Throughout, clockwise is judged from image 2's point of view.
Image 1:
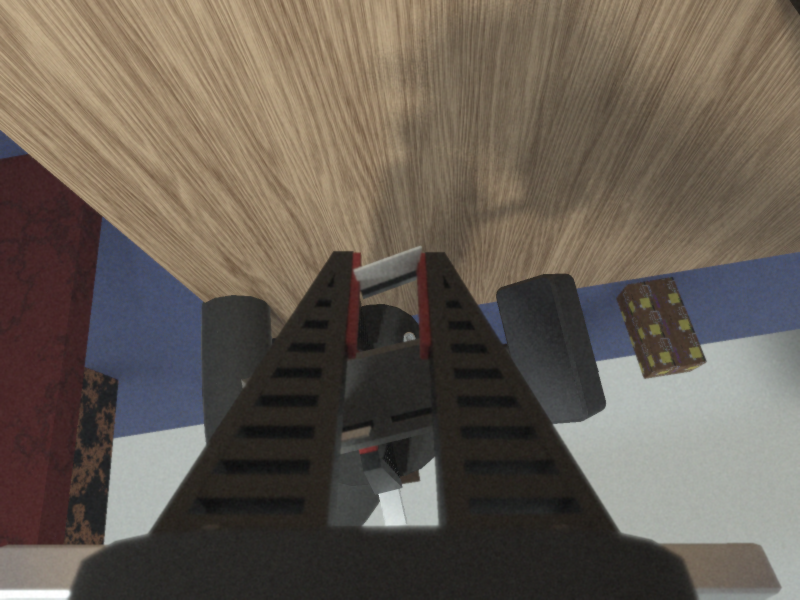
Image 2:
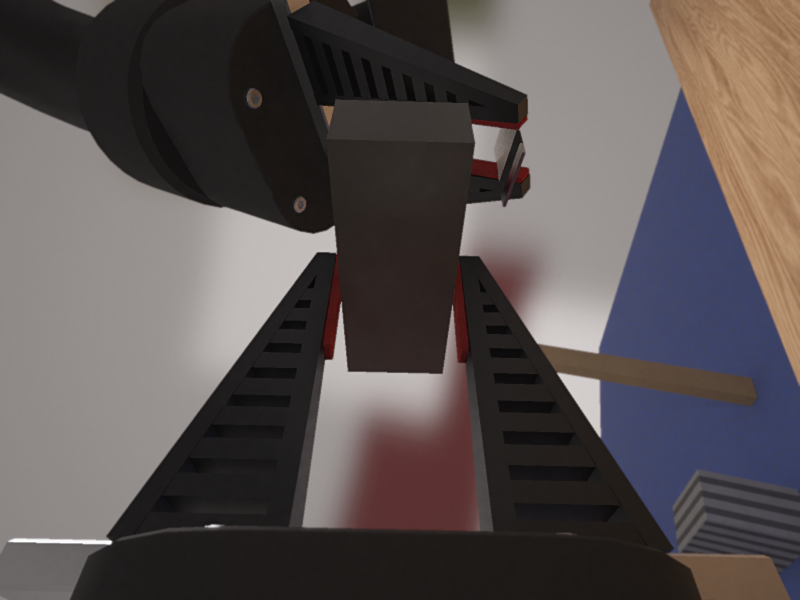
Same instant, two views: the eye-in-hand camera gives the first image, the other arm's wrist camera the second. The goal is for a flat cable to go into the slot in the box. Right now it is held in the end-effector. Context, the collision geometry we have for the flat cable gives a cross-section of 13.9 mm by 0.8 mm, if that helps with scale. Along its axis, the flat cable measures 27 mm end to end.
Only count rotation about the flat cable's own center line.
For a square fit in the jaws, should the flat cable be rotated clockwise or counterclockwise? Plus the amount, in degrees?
Counterclockwise, 21°
